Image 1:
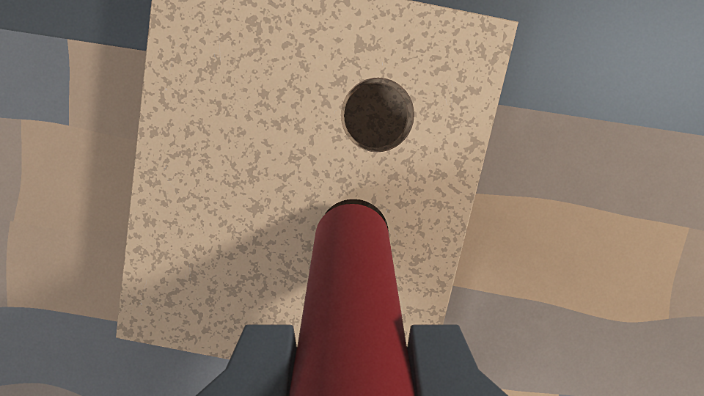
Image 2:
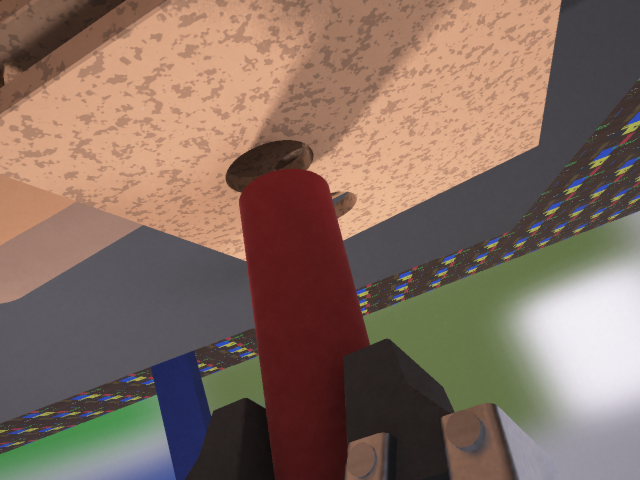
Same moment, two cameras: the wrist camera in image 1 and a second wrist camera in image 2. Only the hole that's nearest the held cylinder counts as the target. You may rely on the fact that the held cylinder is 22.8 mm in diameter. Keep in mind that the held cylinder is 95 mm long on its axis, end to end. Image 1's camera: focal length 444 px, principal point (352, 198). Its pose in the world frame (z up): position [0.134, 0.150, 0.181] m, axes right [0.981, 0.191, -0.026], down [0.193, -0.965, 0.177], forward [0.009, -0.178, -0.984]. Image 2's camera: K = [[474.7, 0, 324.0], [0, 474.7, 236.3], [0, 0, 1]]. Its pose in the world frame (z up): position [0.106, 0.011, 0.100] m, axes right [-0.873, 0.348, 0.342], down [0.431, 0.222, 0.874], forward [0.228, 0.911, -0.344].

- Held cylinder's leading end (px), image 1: (352, 237)
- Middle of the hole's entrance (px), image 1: (353, 233)
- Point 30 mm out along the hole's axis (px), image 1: (351, 262)
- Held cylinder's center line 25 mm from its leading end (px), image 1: (352, 283)
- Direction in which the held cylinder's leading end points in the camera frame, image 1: [0.00, -0.40, 0.92]
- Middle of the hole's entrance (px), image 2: (270, 168)
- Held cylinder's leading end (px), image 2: (285, 199)
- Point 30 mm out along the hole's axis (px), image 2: (309, 275)
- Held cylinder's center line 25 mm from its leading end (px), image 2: (302, 288)
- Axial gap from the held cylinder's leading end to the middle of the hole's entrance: 9 mm
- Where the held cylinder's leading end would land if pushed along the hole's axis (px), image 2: (273, 169)
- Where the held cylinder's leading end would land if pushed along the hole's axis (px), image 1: (352, 230)

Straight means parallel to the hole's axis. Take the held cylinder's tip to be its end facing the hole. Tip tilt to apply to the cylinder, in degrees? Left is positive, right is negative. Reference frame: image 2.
+7°

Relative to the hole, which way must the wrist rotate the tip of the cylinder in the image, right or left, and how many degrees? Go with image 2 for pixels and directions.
Left, 7 degrees

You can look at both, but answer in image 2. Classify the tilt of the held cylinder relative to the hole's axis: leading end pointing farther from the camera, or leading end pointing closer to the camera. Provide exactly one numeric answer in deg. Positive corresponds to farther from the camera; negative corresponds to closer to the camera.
11

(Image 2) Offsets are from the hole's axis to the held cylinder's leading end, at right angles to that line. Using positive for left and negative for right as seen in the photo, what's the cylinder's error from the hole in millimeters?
-1 mm

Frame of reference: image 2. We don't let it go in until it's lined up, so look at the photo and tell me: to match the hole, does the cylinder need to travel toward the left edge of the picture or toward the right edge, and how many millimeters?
Toward the left edge, 1 mm

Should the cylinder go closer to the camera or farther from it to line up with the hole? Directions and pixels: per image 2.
Closer

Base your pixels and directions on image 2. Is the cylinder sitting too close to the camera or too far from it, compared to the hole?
Too far
